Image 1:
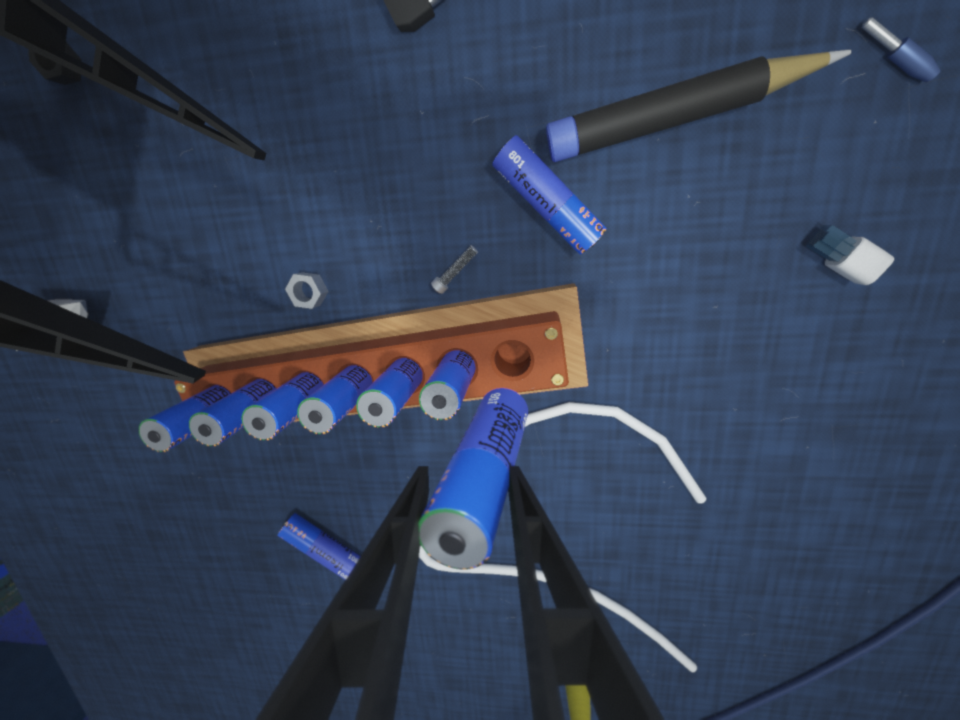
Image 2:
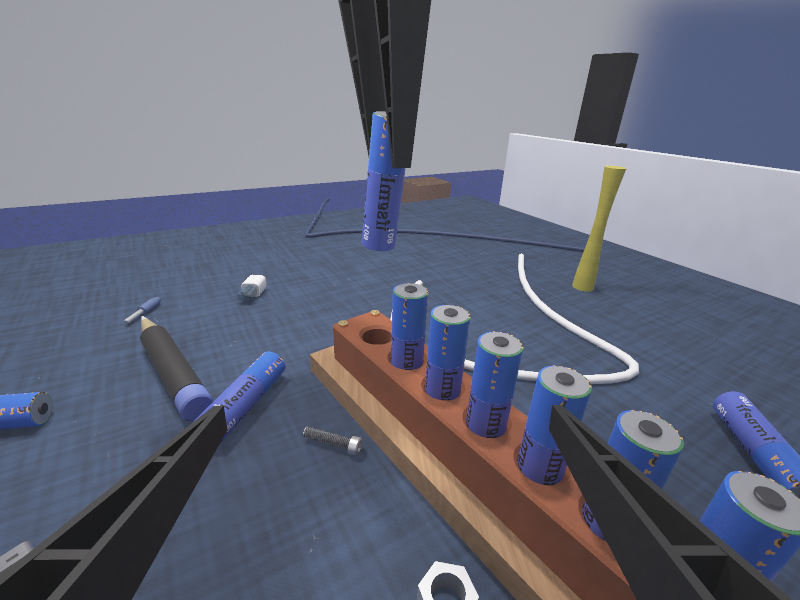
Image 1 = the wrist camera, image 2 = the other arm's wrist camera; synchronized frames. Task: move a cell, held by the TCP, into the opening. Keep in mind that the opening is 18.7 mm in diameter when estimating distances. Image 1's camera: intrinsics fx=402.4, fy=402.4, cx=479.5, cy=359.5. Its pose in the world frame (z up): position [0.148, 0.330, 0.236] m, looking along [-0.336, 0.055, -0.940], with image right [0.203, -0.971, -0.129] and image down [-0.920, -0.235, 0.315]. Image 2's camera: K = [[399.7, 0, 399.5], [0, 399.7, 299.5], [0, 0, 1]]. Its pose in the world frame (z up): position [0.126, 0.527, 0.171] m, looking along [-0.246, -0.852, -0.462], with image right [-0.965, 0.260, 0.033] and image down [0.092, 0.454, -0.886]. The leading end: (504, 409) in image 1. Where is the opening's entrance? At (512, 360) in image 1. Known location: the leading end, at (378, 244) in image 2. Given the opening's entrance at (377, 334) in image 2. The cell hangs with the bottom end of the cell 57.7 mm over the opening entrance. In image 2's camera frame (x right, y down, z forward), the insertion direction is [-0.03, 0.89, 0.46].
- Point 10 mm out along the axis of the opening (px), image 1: (511, 367)
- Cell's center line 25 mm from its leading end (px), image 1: (489, 446)
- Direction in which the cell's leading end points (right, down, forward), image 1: [0.24, -0.36, 0.90]
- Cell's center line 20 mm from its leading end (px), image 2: (382, 209)
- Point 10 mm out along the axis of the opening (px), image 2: (377, 320)
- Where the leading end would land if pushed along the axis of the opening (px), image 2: (377, 334)
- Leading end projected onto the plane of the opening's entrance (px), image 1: (512, 361)
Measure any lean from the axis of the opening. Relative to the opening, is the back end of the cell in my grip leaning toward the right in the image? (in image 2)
Yes
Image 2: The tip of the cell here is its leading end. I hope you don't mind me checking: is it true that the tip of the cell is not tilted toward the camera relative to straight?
Yes
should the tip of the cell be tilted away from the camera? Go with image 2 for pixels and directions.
no
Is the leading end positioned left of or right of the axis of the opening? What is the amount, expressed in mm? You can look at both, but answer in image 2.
0.1 mm right
